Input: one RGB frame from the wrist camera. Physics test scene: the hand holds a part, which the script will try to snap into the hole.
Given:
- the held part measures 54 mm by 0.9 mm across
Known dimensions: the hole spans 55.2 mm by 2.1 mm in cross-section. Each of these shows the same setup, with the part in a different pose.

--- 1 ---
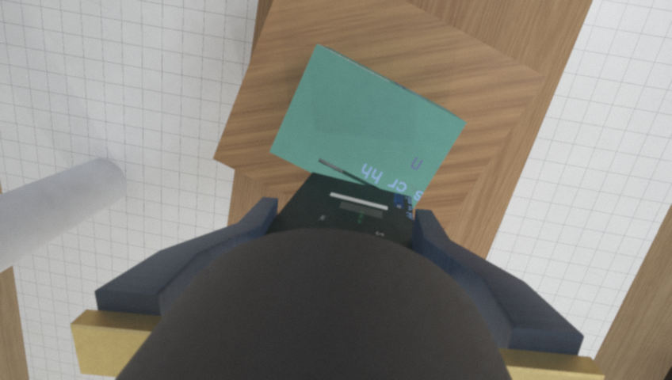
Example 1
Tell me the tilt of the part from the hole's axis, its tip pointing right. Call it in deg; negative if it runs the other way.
3
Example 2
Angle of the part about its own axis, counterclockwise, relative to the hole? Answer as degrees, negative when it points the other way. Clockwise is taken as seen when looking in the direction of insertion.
14
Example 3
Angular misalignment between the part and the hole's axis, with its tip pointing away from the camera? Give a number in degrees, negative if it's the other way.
1
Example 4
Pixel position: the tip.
(361, 184)
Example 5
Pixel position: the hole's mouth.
(361, 181)

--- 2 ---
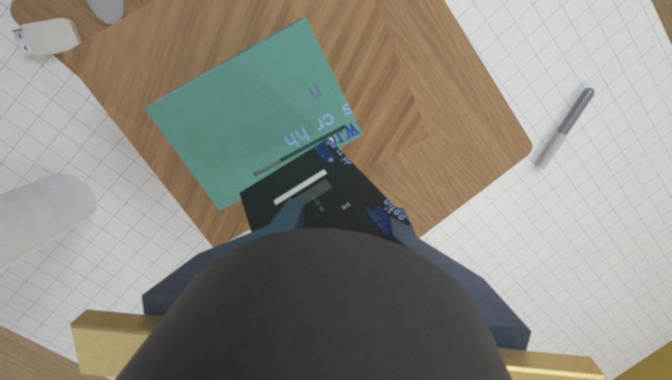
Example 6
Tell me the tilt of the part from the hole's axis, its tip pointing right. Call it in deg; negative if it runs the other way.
-12
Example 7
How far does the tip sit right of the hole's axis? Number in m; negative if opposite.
-0.008
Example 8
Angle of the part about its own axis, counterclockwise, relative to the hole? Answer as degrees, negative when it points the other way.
0
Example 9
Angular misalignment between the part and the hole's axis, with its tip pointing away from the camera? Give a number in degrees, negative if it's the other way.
-6
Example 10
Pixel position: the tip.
(284, 165)
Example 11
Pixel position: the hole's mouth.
(299, 150)

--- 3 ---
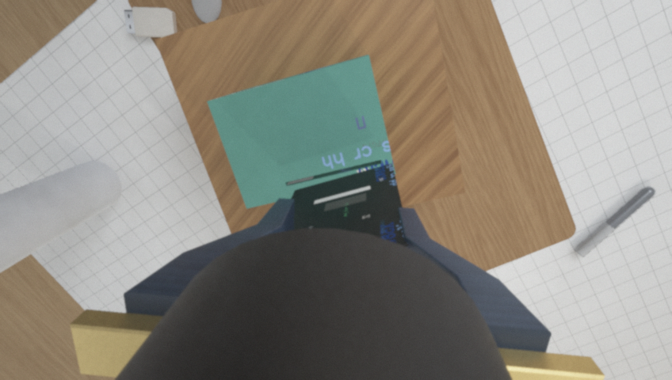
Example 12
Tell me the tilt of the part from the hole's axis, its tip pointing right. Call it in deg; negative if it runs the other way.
0
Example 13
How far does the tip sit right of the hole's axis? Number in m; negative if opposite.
0.006
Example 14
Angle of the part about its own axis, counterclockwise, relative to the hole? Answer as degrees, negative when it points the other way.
2
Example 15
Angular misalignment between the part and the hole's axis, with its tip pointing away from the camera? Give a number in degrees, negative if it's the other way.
-1
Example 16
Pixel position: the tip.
(342, 177)
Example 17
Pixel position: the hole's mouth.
(332, 173)

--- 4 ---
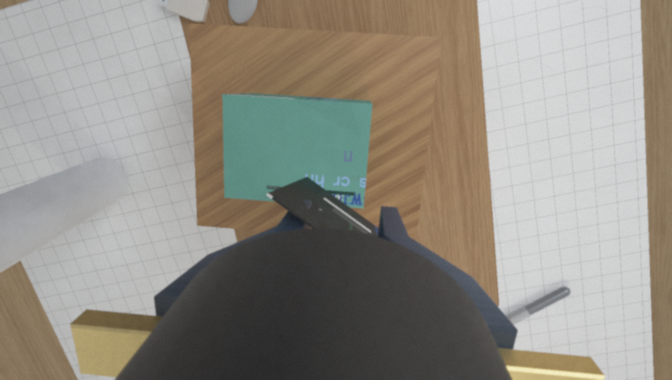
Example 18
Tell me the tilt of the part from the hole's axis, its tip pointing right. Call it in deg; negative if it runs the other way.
3
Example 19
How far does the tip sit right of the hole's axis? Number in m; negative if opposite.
0.023
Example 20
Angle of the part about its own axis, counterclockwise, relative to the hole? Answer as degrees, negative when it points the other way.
-31
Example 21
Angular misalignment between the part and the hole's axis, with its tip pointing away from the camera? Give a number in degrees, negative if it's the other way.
9
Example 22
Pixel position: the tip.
(347, 206)
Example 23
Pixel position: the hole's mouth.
(310, 190)

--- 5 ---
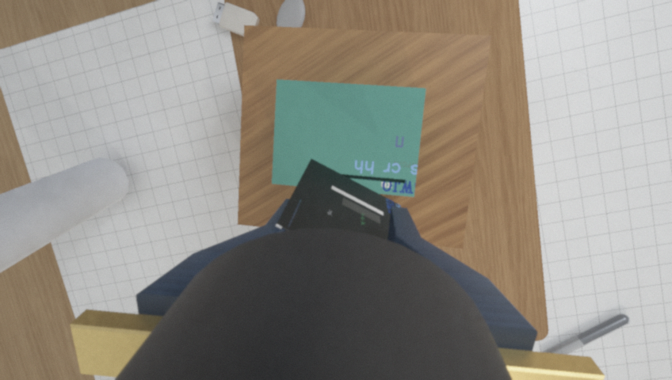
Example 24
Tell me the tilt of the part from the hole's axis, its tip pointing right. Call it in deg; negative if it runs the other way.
-3
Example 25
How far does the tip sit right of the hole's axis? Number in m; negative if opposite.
0.000
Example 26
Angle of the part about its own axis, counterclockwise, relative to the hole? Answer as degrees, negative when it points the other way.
-24
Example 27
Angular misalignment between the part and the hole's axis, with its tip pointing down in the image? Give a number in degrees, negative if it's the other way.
-11
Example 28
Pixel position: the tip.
(356, 182)
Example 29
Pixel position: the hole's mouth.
(359, 177)

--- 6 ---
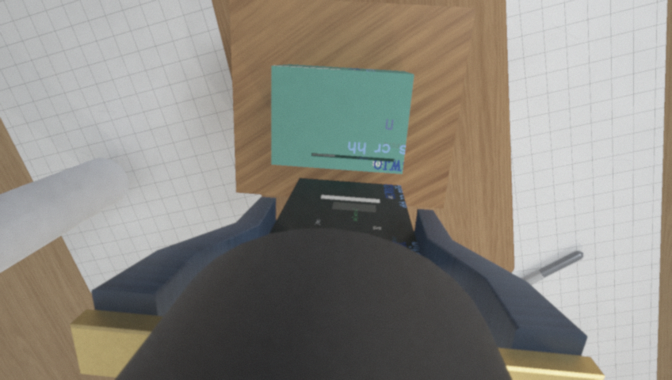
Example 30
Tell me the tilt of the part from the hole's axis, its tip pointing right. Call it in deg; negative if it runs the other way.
0
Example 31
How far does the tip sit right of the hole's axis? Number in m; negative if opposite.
0.000
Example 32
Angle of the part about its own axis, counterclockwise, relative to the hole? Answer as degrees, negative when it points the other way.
0
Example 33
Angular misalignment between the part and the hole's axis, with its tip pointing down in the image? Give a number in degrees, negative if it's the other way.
0
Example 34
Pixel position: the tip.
(349, 182)
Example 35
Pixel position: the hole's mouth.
(352, 157)

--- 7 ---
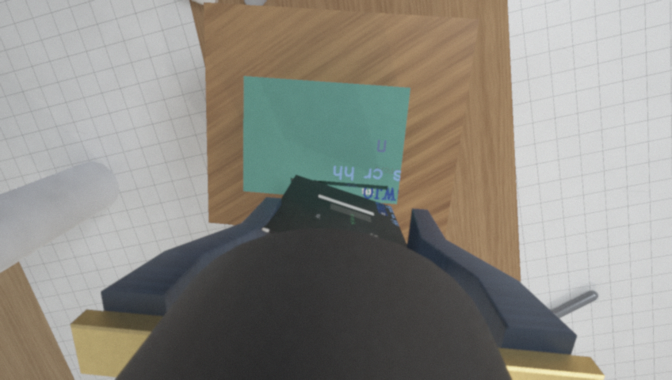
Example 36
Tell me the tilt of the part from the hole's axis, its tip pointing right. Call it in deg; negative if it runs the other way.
-2
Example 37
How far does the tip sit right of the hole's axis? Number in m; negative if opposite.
0.003
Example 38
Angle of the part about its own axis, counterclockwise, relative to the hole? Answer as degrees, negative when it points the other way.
-15
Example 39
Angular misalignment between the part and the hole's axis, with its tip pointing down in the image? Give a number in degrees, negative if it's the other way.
1
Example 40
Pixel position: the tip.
(343, 191)
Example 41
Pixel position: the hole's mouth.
(338, 184)
